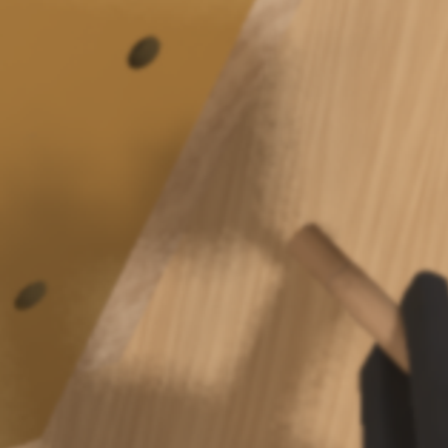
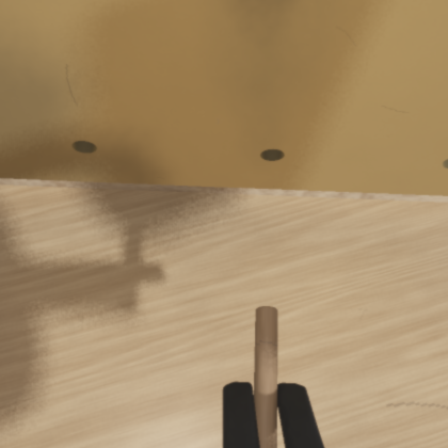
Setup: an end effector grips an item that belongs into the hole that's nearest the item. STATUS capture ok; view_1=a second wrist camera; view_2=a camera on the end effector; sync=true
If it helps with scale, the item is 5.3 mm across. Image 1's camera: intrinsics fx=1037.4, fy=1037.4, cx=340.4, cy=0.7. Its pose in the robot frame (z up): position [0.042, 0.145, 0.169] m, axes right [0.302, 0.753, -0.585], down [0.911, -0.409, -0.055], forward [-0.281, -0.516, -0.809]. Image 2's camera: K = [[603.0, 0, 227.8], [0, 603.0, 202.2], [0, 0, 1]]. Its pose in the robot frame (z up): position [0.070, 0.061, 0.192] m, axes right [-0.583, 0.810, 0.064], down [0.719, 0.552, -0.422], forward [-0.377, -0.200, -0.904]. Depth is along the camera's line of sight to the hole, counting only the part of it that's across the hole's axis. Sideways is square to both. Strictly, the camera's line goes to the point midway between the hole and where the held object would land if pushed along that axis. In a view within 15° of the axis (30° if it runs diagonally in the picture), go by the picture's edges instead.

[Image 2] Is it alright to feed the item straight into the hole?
No. Shift the item 2.1 mm right and 3.5 mm to the far side. Then slide it straight in.
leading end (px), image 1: (300, 236)
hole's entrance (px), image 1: (144, 52)
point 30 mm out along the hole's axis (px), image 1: (262, 162)
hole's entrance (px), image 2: (272, 155)
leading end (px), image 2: (266, 308)
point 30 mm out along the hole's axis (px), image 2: (274, 260)
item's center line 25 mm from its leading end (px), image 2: (265, 421)
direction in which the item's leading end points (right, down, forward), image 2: [0.04, -0.91, 0.42]
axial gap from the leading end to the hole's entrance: 43.2 mm
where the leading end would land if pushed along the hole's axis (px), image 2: (264, 148)
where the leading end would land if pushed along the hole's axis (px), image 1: (122, 66)
